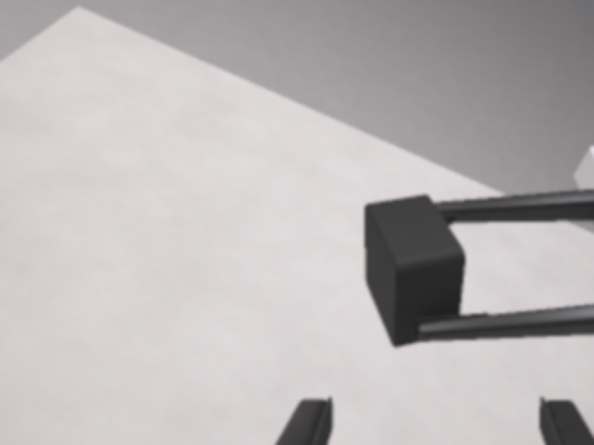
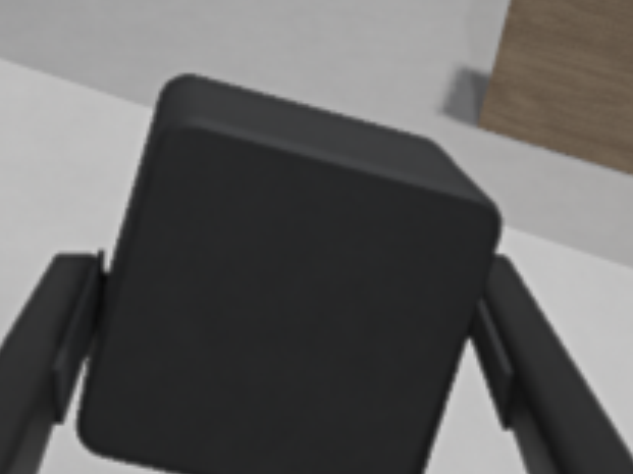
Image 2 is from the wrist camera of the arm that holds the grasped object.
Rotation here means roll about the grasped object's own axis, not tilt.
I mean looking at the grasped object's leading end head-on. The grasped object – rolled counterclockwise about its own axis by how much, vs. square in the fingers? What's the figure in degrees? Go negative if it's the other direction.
17
